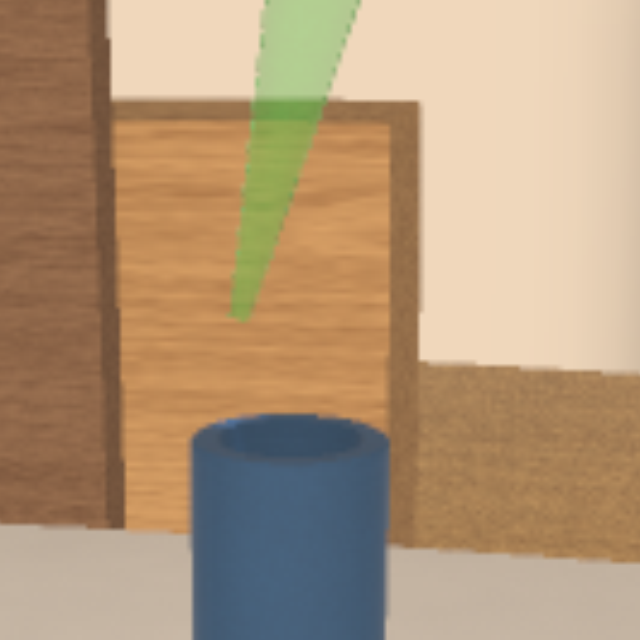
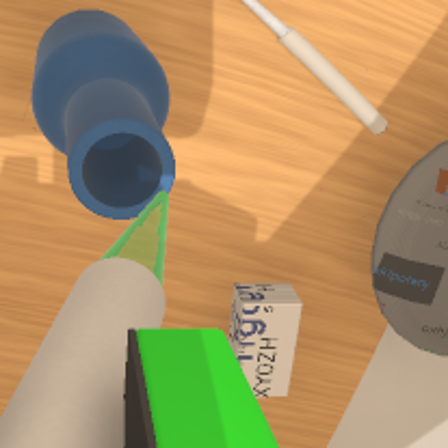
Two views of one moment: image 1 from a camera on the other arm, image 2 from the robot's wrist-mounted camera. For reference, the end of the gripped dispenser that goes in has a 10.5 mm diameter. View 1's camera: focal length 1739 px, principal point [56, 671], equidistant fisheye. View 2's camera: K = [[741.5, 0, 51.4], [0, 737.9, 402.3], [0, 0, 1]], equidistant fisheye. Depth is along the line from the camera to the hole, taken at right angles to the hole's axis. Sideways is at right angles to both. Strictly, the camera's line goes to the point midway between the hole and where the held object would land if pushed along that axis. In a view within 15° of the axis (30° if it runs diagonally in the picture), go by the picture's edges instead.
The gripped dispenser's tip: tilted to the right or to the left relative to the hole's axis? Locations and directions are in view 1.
Left

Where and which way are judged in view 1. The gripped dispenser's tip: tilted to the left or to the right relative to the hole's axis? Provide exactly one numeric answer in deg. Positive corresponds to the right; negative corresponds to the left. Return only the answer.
-13

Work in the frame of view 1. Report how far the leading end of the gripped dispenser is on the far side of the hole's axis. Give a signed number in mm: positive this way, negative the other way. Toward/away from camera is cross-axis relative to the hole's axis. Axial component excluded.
3.8

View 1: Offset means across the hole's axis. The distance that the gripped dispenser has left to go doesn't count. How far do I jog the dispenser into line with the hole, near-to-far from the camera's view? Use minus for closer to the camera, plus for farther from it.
-3.8 mm

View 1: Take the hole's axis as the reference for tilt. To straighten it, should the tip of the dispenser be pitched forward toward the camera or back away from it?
The tip should be pitched forward toward the camera.

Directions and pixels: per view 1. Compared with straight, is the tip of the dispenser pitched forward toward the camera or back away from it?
The tip is pitched back away from the camera.
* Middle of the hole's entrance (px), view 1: [289, 437]
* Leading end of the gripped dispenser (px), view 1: [239, 317]
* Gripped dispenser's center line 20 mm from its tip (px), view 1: [281, 132]
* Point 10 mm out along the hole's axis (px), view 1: [289, 341]
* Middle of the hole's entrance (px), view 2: [122, 170]
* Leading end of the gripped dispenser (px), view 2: [163, 196]
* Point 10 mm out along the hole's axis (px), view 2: [127, 187]
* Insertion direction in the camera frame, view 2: [0.00, -0.58, 0.81]
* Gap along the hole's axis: 11.8 mm
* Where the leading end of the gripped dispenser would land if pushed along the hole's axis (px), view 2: [154, 175]
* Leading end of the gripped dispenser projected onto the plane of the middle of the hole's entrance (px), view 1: [240, 428]

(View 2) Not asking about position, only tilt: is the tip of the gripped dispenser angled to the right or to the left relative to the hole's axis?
Right

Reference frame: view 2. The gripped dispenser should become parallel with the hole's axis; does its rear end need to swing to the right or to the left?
Right
